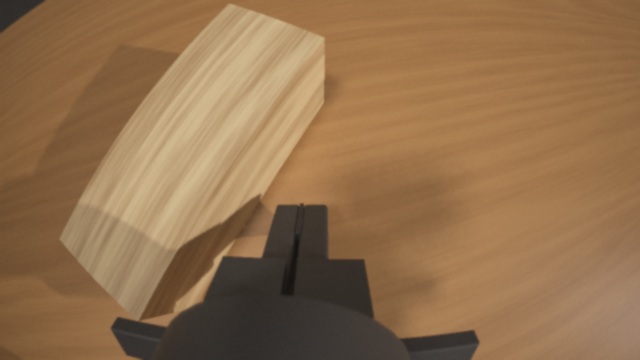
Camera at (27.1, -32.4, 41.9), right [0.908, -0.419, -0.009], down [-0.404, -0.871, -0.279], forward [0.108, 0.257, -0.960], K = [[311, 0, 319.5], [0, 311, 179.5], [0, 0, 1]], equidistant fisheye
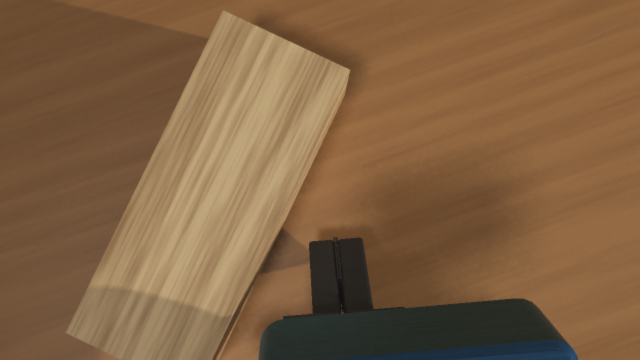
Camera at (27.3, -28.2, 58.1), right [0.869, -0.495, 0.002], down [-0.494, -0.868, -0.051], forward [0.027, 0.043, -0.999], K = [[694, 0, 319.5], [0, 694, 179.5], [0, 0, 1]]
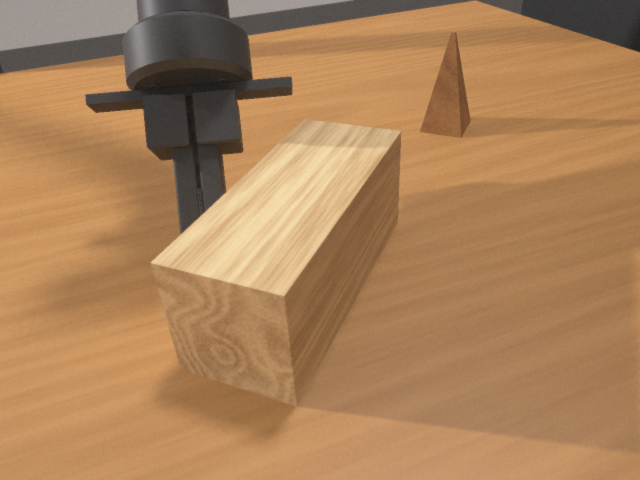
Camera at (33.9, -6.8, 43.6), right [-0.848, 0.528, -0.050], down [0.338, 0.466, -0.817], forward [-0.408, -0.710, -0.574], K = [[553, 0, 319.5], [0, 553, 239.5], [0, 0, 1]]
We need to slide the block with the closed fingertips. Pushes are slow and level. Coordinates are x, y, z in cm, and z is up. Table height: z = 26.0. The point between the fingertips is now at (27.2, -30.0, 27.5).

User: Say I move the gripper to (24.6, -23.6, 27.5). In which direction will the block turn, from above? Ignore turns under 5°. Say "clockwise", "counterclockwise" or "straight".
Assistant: counterclockwise
